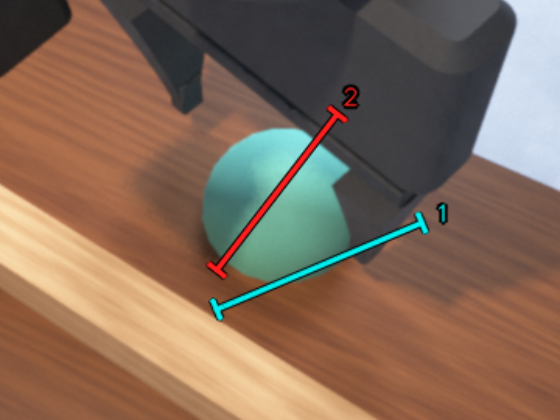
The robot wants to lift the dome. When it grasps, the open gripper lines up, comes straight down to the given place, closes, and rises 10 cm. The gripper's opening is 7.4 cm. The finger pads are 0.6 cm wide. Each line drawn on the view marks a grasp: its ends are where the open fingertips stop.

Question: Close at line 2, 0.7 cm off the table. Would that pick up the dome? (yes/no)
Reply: yes
